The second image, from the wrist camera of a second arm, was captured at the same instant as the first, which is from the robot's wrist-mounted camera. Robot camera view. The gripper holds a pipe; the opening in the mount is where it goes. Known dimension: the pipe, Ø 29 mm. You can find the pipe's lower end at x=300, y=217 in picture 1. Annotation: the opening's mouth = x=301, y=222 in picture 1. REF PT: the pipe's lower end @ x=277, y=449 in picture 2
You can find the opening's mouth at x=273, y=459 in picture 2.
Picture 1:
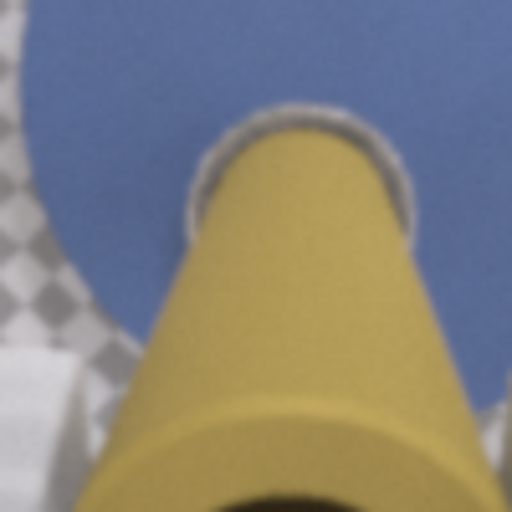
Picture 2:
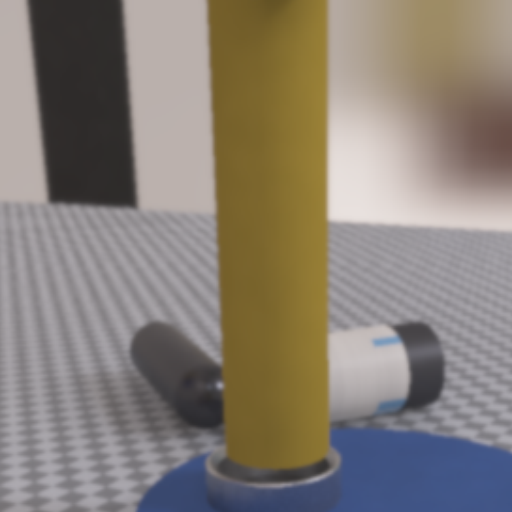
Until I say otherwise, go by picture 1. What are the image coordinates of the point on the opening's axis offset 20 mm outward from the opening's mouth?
x=299, y=246
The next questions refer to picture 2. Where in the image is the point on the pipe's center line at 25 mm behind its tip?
x=275, y=363
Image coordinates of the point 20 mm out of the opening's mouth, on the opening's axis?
x=271, y=391
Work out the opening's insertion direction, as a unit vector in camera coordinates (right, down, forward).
[0.03, 0.92, 0.39]
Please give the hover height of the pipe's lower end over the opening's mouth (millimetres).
2.7
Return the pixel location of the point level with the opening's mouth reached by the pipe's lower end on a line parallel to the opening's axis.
x=277, y=458
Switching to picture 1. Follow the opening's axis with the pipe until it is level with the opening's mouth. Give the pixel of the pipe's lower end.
x=301, y=214
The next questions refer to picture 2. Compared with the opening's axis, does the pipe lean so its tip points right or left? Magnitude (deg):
0 degrees
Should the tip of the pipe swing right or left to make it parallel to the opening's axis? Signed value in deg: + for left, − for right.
0
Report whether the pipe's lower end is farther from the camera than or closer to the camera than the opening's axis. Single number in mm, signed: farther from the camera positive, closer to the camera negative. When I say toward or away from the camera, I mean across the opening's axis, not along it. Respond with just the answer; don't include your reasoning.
0.3
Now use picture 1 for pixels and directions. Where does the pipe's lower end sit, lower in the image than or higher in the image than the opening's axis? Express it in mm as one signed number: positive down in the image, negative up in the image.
-1.3
